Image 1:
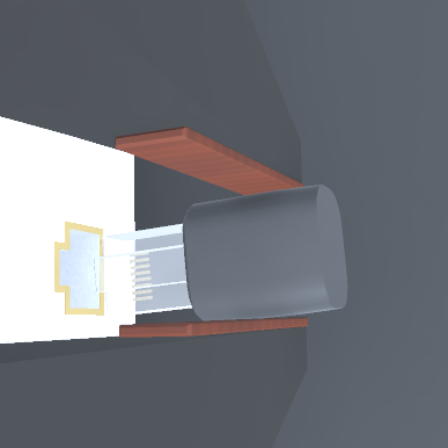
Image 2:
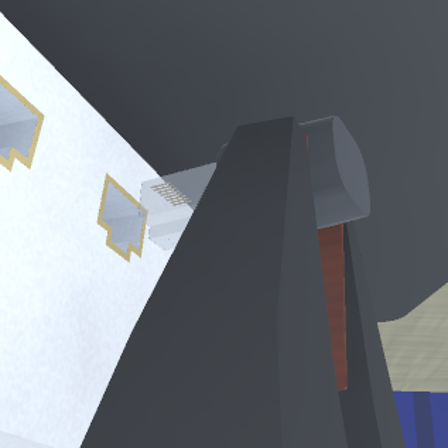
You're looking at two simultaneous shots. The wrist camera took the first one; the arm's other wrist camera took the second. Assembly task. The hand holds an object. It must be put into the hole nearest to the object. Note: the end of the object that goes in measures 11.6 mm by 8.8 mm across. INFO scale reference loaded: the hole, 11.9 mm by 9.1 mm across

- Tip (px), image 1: (116,276)
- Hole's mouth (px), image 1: (85,269)
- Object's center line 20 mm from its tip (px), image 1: (236,260)
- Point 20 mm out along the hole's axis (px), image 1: (198,262)
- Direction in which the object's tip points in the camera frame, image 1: [-0.95, 0.11, 0.30]
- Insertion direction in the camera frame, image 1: [-0.94, 0.04, 0.35]
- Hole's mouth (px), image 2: (123,216)
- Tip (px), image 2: (158,214)
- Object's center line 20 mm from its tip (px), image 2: (267,187)
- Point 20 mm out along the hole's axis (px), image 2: (234,198)
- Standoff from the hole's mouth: 5.7 mm
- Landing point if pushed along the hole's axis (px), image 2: (128,219)
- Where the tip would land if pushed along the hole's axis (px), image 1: (85,278)
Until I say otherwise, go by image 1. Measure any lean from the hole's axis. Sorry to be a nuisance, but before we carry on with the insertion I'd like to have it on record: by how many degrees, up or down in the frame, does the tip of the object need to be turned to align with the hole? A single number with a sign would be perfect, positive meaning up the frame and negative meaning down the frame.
+4°
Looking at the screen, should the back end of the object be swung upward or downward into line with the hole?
downward
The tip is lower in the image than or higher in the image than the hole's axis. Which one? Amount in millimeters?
1.3 mm lower
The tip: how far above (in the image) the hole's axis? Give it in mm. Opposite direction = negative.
-1.3
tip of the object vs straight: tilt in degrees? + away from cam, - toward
-3°
